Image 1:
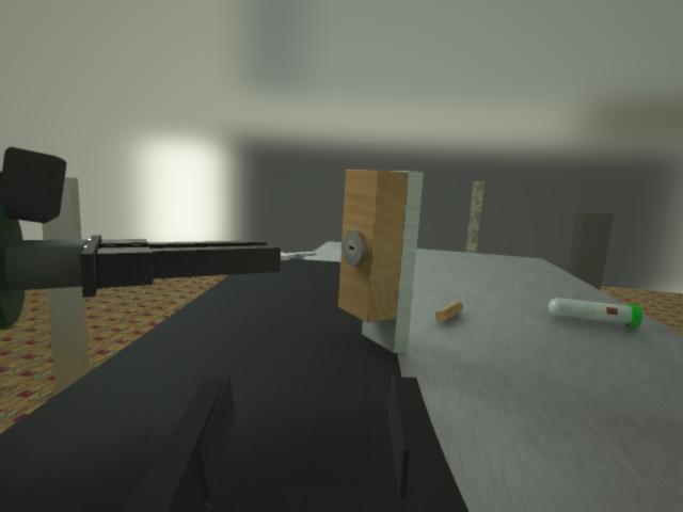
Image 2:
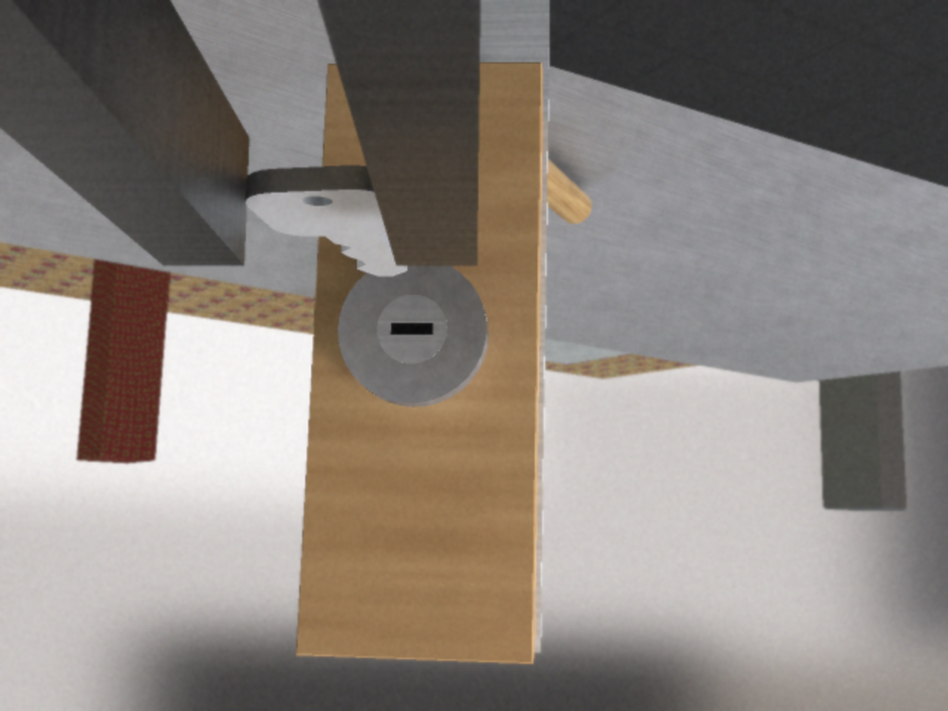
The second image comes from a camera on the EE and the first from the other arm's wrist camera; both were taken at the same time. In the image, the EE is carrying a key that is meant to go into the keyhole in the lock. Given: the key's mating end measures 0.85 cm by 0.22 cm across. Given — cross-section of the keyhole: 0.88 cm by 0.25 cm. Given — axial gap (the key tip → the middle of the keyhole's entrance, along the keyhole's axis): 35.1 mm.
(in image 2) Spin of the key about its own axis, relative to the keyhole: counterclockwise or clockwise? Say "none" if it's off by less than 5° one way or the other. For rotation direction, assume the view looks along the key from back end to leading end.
none
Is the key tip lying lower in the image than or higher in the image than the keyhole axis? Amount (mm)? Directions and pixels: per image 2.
higher, 3.4 mm
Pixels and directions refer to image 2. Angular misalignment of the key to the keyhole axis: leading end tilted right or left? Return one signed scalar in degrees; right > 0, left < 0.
3
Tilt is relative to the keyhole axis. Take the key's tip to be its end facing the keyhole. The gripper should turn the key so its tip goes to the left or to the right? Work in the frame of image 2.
So the tip goes to the left.
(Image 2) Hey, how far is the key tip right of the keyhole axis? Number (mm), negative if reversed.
0.1
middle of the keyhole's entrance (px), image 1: (351, 247)
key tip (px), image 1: (315, 253)
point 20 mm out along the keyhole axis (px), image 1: (331, 248)
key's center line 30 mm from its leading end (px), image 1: (282, 255)
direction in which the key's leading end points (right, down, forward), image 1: [0.81, -0.06, 0.58]
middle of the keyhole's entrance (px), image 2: (411, 328)
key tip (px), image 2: (386, 269)
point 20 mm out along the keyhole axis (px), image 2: (397, 307)
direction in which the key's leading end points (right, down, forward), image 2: [0.13, 0.17, 0.98]
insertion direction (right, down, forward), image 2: [0.07, 0.17, 0.98]
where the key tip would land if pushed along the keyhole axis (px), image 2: (412, 312)
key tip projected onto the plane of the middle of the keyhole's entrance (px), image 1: (351, 251)
